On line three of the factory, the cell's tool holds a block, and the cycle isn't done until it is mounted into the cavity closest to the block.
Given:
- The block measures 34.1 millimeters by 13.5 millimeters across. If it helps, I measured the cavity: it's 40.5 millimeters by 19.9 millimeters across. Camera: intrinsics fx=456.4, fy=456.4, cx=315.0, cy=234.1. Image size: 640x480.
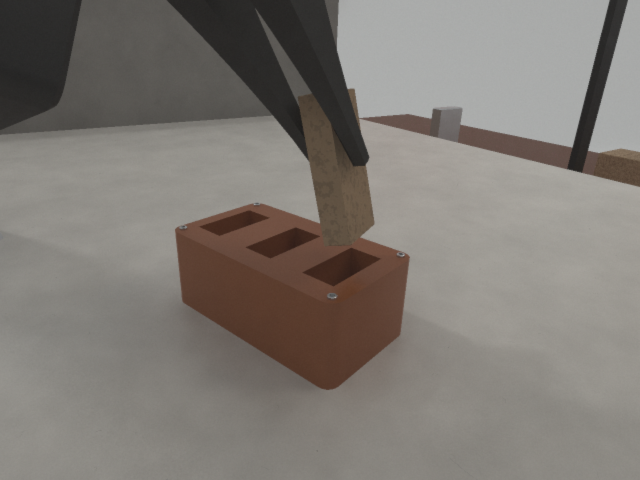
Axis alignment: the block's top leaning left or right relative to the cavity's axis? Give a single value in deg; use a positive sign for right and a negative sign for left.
-12

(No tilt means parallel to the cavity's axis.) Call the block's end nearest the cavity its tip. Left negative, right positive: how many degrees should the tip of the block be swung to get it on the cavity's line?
-12°

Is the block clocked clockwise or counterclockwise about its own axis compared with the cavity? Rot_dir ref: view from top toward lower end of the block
counterclockwise

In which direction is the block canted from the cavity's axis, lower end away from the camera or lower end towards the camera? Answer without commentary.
towards

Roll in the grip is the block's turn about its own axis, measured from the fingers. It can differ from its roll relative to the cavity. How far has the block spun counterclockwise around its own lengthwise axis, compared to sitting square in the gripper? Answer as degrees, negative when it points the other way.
+17

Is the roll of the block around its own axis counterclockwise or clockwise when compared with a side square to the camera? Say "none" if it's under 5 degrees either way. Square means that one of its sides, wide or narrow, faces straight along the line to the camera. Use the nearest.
clockwise

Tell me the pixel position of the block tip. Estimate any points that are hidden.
[350, 234]

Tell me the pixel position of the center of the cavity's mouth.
[343, 265]

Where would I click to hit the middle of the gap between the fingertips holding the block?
[341, 164]

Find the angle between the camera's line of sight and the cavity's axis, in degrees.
63

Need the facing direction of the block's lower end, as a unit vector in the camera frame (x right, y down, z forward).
[0.17, 0.95, 0.25]

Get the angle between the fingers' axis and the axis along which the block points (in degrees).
28

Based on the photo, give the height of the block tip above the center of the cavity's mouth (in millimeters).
17.6

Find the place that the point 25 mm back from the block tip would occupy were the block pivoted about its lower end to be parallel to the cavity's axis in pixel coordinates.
[354, 186]

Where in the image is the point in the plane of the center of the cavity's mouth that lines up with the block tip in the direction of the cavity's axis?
[348, 266]
